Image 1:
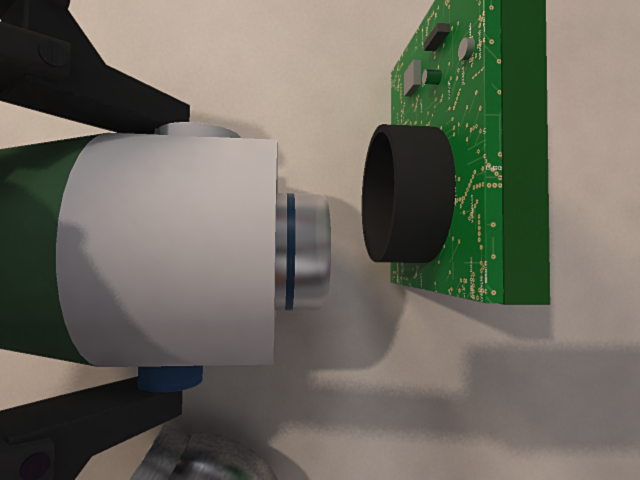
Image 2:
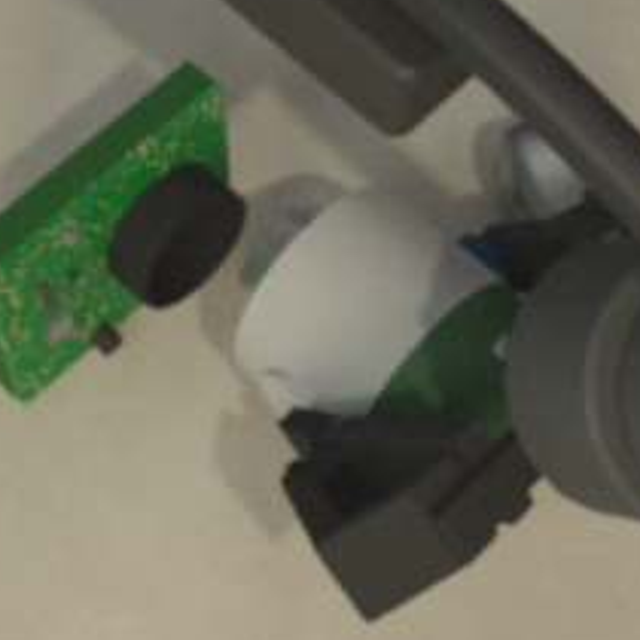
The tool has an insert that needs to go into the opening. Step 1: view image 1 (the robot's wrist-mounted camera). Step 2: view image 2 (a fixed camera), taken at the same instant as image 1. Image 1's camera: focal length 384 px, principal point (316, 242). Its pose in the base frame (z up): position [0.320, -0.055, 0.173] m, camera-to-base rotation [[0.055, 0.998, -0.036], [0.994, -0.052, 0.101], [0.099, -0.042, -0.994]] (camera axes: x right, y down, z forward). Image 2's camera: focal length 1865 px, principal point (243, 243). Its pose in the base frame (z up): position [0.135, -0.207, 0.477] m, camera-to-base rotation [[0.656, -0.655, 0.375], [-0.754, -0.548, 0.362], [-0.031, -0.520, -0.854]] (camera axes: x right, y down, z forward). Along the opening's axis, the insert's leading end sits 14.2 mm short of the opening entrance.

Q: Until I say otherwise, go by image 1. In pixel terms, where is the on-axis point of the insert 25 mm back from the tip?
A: (230, 250)
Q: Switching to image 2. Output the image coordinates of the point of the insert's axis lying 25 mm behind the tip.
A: (350, 308)
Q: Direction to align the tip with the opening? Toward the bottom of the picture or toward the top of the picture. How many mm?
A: 14 mm down
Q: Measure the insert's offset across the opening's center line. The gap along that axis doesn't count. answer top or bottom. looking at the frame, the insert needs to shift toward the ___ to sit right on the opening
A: bottom
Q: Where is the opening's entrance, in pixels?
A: (195, 252)
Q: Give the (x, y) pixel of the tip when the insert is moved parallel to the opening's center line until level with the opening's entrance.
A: (239, 216)
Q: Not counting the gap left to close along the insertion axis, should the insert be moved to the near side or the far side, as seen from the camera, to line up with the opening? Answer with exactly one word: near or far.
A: near
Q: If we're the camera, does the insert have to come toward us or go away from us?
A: toward us
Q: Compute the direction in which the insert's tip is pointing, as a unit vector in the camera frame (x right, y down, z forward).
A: [-0.71, -0.59, 0.39]
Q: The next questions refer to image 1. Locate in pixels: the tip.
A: (323, 252)
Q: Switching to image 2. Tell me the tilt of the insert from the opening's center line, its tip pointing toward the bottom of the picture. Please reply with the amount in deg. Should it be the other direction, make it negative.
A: 0
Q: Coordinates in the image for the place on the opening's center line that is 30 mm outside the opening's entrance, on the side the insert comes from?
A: (279, 323)
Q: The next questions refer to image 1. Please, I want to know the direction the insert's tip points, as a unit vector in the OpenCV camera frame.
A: [0.99, 0.02, 0.10]
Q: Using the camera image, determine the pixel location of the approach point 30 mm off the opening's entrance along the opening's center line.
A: (265, 191)
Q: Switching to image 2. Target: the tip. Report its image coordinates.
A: (279, 248)
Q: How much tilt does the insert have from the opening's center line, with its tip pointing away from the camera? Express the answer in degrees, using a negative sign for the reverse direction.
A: 0
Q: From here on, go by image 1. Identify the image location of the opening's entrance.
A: (376, 194)
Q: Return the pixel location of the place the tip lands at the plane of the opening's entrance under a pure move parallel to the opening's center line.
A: (374, 252)
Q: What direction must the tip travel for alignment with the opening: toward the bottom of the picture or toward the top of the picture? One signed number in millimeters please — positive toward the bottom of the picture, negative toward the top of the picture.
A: -16
